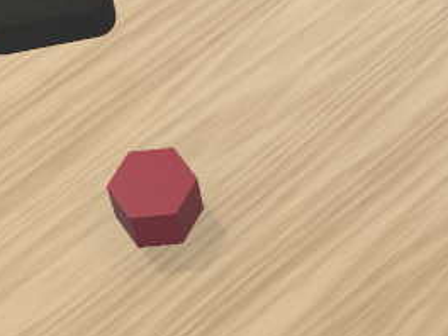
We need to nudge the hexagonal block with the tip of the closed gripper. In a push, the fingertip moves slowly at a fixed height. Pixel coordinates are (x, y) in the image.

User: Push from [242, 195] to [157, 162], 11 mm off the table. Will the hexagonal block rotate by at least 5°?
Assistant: Yes.
